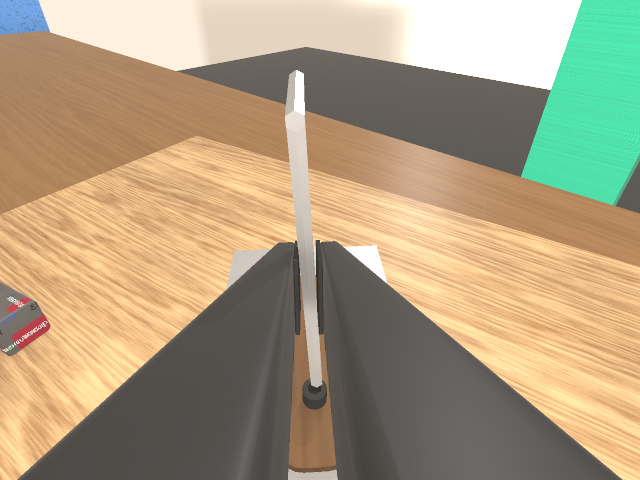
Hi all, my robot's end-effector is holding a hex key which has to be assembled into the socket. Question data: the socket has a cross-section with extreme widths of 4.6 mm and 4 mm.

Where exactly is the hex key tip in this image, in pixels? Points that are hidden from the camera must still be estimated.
[316, 382]
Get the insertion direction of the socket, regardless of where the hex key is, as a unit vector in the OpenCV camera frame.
[0.00, 0.81, 0.59]
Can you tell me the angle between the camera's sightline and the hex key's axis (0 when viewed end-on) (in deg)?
33°
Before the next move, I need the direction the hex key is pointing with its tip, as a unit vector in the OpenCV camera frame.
[0.04, 0.81, 0.59]
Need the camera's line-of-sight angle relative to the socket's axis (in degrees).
33°
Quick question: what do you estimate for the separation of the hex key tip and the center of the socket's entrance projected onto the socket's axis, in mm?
4.8 mm
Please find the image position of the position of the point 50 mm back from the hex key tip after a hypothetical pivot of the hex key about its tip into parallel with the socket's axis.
[315, 252]
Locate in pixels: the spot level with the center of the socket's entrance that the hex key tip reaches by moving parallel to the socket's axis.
[316, 391]
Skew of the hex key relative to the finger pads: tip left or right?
Right
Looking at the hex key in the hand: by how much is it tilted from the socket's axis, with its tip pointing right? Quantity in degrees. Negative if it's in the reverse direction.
+2
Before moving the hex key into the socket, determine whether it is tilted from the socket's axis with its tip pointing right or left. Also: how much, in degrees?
Right, 2°
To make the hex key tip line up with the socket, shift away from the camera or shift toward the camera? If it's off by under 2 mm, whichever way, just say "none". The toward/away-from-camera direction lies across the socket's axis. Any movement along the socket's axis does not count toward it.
none
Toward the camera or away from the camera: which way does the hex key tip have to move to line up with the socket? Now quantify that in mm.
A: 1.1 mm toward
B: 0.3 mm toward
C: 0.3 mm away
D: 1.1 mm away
D
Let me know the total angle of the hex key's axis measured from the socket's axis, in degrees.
2°
